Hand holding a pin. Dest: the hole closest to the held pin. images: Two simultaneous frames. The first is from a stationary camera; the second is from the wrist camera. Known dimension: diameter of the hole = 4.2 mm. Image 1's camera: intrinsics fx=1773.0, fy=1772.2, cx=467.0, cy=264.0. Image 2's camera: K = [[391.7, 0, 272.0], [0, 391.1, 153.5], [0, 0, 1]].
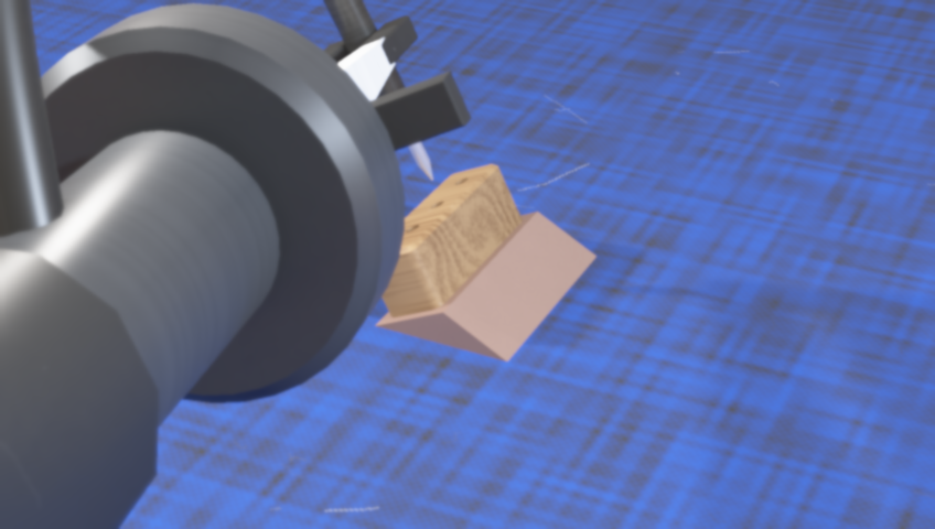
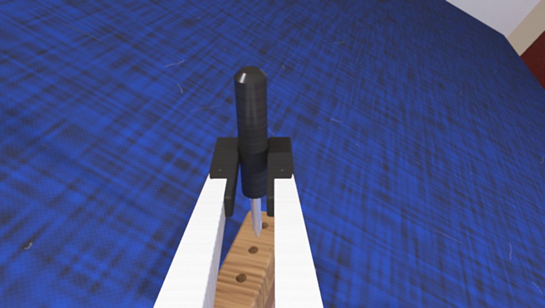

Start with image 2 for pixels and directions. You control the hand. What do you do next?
Tilt the pin's tail end 3.2° to the far side, pivoting on its tip. Shift the pin 1.8 mm left. Then push it straight in.
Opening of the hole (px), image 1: (437, 204)
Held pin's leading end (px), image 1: (432, 179)
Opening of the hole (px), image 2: (253, 249)
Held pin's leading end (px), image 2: (257, 237)
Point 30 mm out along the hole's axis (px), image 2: (250, 193)
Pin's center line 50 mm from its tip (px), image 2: (252, 133)
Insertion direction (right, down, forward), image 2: [0.00, 0.83, 0.55]
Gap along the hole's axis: 7.3 mm
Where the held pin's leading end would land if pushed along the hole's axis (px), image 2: (257, 250)
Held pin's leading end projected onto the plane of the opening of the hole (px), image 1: (443, 202)
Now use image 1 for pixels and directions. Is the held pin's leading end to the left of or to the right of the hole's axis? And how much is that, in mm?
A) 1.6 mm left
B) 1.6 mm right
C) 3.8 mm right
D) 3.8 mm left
B
